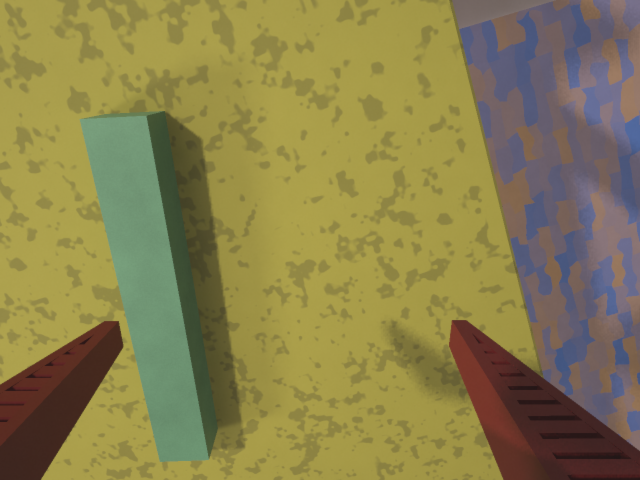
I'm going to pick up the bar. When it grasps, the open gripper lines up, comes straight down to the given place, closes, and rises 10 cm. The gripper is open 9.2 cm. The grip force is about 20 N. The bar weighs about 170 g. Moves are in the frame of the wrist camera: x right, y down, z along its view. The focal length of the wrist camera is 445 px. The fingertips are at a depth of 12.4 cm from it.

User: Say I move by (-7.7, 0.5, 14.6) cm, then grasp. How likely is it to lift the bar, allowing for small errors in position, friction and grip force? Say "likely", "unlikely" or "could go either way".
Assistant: likely

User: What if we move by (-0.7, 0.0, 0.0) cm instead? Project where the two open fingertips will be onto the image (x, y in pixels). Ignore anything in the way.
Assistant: (96, 334) and (425, 333)

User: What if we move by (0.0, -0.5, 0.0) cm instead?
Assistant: (121, 317) and (450, 316)
